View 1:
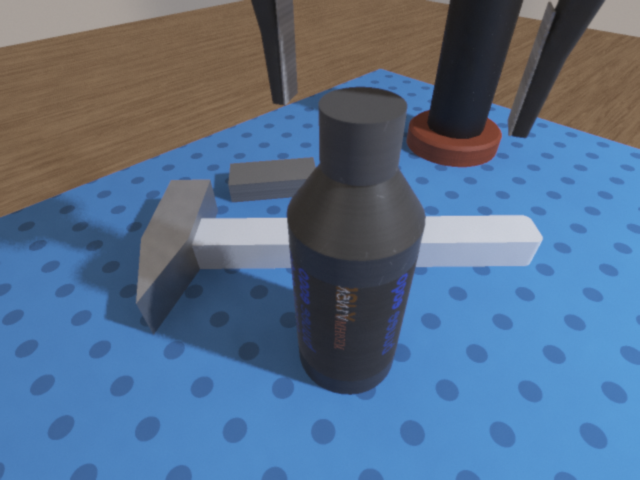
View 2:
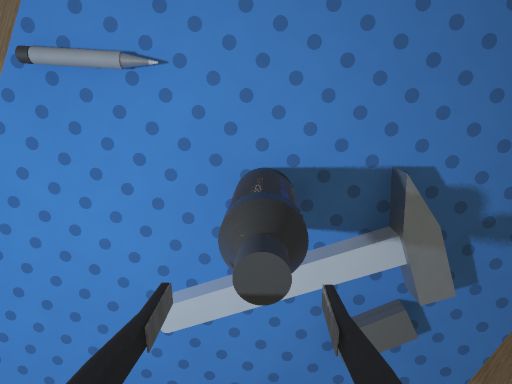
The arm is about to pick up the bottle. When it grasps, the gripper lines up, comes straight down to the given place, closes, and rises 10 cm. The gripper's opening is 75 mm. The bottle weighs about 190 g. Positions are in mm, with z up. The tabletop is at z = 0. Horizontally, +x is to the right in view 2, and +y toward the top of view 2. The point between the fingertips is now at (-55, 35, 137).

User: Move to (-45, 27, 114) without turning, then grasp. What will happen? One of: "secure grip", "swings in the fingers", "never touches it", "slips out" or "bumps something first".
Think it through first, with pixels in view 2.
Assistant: Open fingertips: (202, 283) and (332, 285)
Their height above the table: 114 mm
Way in: clear.
The fingers overlap it by 4 mm from their tips.
They meet a corner or a slope.
That's too steep for friction to hold.
Answer: slips out

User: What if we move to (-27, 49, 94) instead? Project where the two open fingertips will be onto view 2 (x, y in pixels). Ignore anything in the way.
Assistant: (236, 235) and (357, 236)

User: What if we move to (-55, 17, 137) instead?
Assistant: (174, 324) and (320, 327)

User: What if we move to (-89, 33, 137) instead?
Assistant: (107, 296) and (254, 298)

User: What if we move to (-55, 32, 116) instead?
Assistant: (183, 277) and (315, 278)
